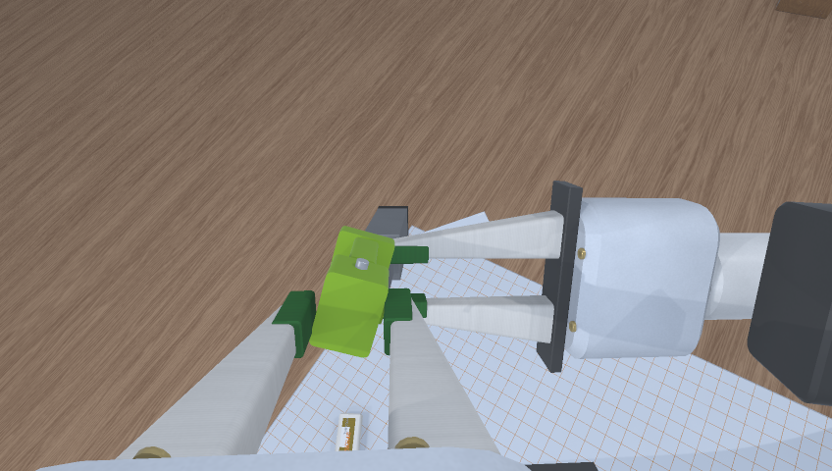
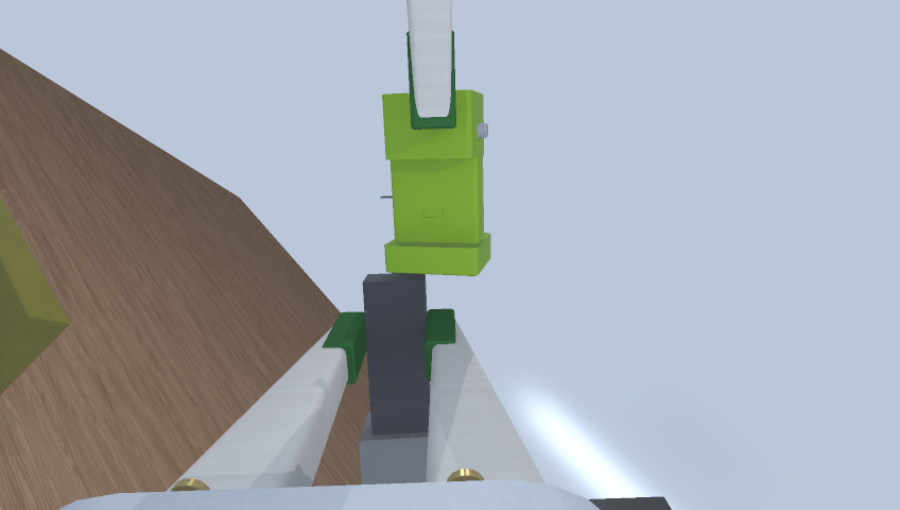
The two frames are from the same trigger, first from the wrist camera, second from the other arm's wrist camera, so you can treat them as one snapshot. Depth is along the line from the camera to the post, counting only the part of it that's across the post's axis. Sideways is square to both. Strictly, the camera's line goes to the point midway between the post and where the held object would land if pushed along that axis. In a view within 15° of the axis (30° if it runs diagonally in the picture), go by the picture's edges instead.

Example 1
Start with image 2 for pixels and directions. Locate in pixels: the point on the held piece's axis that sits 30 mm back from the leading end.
(436, 165)
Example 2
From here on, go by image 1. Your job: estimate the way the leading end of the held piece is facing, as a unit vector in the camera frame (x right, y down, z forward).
[-0.04, -0.26, 0.96]
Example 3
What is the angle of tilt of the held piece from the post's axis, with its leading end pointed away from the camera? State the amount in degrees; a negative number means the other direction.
+2
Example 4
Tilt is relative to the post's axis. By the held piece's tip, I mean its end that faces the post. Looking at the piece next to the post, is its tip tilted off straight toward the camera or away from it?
Its tip is tilted off away from the camera.
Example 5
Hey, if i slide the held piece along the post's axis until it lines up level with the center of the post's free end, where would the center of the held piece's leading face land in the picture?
(361, 261)
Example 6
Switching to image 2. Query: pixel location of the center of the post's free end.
(395, 276)
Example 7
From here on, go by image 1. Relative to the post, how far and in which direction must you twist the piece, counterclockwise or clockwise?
Twist it 17° counterclockwise.
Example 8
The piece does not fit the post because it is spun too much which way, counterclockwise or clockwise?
clockwise
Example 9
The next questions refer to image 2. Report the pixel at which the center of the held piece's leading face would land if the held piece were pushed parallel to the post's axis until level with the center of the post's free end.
(440, 273)
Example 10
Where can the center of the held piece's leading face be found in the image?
(440, 264)
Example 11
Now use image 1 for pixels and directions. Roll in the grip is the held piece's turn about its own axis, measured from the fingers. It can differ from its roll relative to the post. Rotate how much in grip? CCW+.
+17°
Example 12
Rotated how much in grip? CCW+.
-17°
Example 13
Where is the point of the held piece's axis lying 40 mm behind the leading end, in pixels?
(351, 303)
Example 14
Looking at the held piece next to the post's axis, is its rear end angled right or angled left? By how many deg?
right, 4°
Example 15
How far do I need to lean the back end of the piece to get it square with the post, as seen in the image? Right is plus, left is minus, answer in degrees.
-4°
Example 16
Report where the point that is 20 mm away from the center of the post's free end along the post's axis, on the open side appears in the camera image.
(361, 312)
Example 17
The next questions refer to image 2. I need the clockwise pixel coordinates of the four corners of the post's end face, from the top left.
(367, 274), (425, 271), (425, 279), (362, 282)
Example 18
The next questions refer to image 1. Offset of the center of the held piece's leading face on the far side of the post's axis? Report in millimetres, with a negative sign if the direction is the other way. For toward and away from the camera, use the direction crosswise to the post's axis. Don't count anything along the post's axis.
-11.5
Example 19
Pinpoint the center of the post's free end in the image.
(368, 292)
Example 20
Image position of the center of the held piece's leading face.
(360, 263)
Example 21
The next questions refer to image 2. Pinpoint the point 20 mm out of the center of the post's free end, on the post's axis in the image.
(391, 209)
